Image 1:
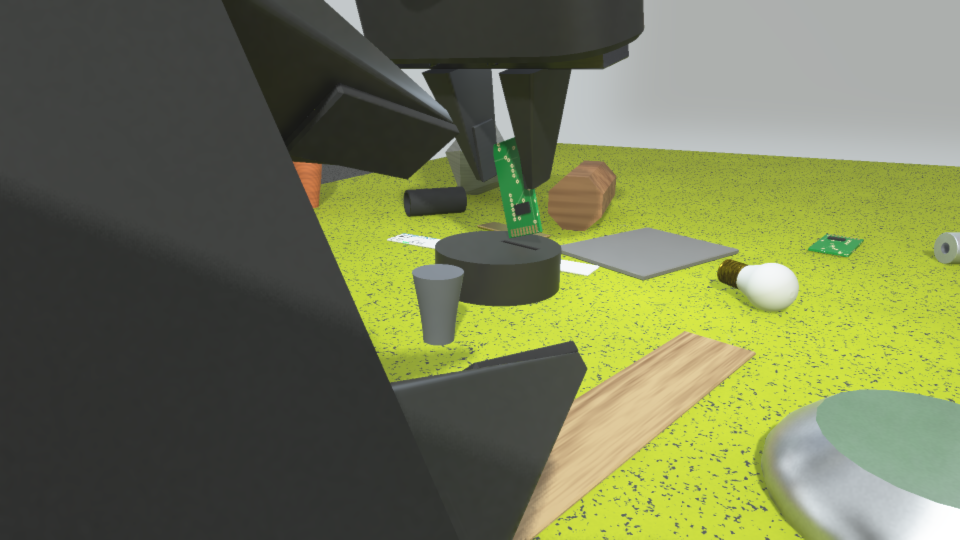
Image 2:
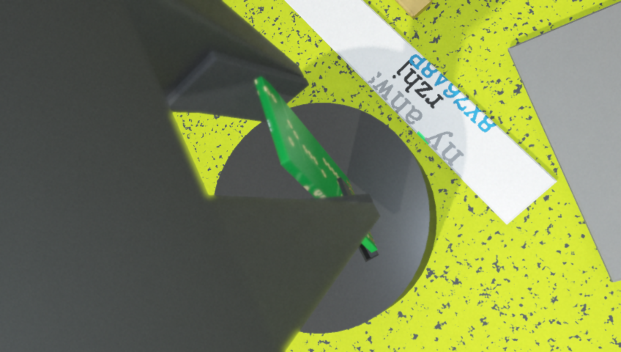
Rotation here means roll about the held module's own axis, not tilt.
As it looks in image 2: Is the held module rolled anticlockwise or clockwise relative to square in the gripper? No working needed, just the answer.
clockwise
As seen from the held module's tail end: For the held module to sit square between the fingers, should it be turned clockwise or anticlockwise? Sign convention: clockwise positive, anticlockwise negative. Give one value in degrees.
-3
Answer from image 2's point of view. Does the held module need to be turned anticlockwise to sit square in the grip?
yes
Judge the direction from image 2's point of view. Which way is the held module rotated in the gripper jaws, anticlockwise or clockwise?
clockwise
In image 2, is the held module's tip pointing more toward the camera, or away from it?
away
